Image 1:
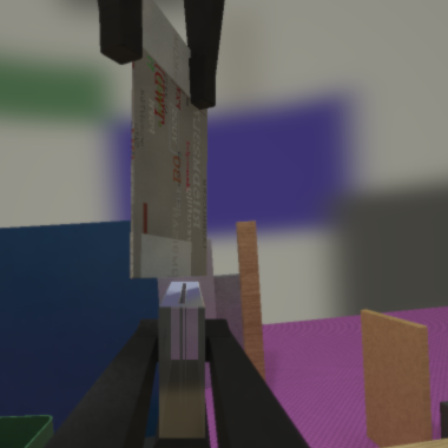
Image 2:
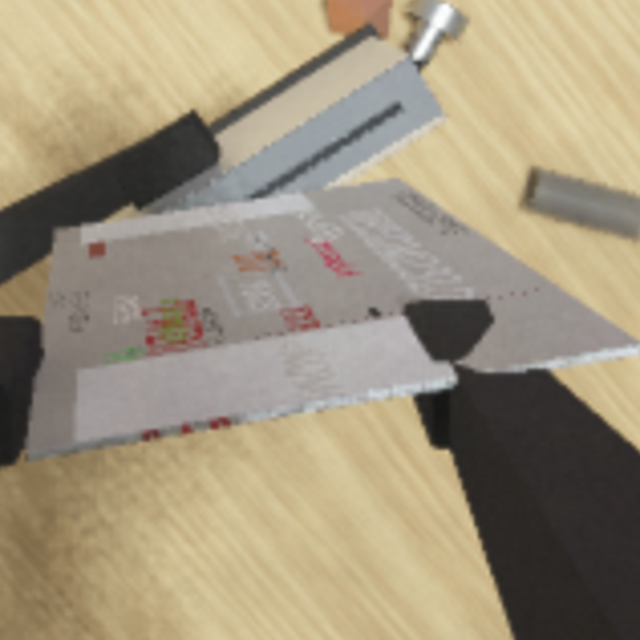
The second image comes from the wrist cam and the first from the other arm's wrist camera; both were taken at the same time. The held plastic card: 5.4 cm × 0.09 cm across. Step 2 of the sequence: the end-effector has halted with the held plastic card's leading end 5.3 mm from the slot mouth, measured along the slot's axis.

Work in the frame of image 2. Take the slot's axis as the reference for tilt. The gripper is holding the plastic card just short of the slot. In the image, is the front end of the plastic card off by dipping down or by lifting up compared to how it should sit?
down
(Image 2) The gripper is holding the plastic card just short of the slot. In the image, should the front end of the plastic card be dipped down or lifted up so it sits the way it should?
up
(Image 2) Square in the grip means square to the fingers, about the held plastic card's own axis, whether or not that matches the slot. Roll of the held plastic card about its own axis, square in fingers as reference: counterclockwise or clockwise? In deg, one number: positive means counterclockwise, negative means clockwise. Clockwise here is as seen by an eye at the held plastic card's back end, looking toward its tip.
5
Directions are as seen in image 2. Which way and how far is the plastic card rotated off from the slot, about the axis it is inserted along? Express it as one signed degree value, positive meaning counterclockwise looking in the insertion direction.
-25°
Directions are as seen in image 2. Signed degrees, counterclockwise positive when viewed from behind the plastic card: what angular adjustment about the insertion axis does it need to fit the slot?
+25
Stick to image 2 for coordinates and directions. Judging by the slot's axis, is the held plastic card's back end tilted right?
Yes
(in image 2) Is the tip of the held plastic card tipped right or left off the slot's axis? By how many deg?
Left, 3°
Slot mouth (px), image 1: (183, 290)
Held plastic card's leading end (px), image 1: (176, 276)
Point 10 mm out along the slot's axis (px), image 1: (183, 262)
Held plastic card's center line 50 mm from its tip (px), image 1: (176, 134)
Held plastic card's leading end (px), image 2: (229, 205)
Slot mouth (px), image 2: (257, 197)
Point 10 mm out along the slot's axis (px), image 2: (262, 212)
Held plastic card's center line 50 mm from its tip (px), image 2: (279, 290)
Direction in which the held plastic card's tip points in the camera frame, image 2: [-0.13, -0.11, 0.98]
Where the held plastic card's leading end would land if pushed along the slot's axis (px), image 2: (228, 198)
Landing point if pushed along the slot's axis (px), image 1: (176, 292)
